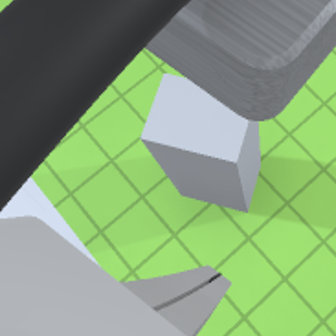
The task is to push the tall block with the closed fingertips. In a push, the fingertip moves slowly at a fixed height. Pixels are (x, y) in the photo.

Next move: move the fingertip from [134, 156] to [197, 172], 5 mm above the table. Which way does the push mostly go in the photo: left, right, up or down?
right

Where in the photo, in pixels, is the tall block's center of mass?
[212, 153]

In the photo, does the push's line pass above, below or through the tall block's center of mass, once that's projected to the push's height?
Through it

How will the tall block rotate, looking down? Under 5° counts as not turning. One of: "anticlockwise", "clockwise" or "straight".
straight
